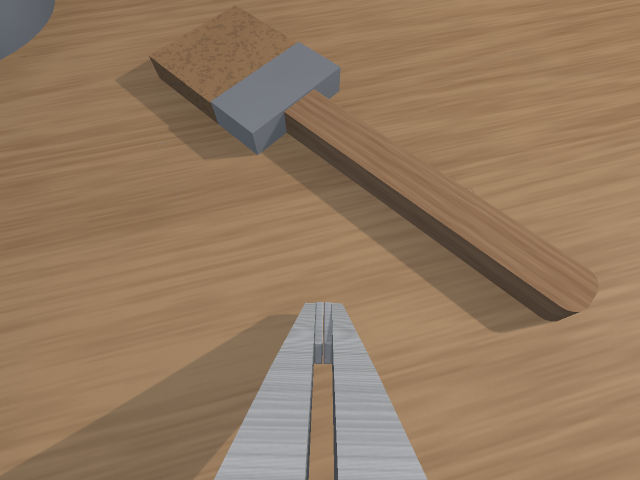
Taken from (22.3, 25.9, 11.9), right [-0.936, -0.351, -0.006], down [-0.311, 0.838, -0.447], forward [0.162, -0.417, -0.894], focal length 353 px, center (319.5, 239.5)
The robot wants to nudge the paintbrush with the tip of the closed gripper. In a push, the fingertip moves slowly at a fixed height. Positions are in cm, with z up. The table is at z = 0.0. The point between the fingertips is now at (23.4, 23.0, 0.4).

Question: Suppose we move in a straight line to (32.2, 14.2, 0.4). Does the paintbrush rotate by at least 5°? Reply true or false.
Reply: true

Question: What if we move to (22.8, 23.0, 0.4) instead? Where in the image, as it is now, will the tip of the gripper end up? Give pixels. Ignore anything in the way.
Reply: (339, 317)

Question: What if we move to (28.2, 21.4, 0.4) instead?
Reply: (215, 226)

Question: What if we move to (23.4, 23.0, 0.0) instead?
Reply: (323, 314)

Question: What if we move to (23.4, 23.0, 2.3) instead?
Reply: (322, 292)
